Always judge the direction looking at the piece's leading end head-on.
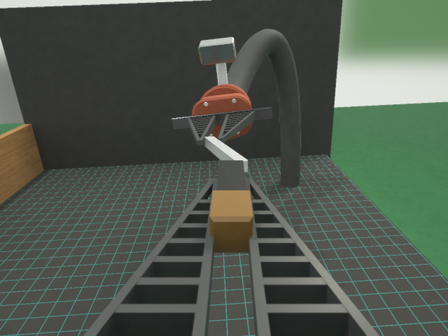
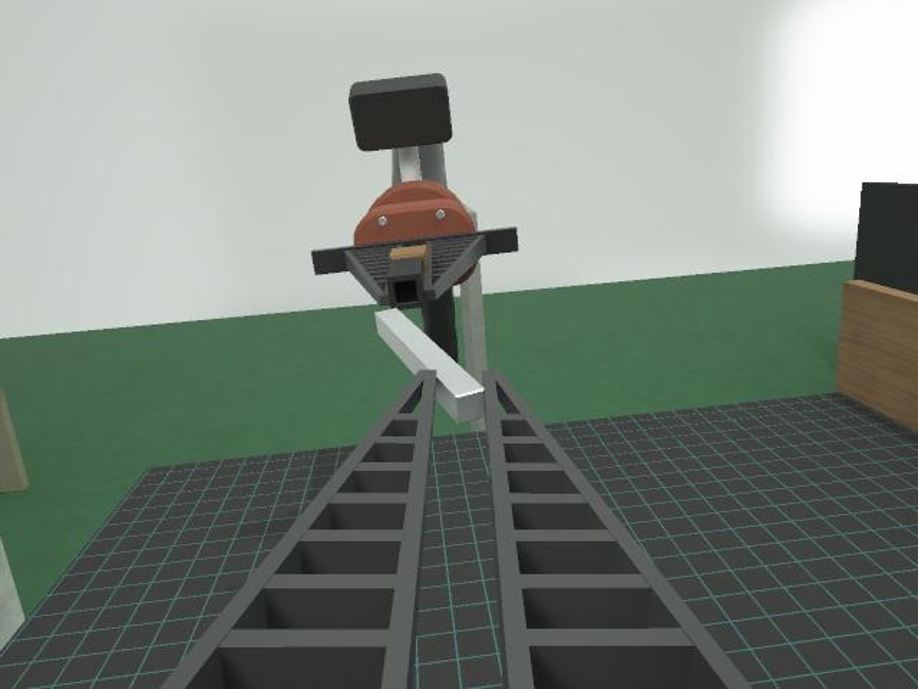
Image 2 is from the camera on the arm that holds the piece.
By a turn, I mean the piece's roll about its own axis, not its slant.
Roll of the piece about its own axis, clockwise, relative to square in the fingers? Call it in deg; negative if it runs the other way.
6.9

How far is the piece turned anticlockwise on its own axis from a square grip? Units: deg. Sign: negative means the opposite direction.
-6.9

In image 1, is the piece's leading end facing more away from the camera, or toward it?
Toward
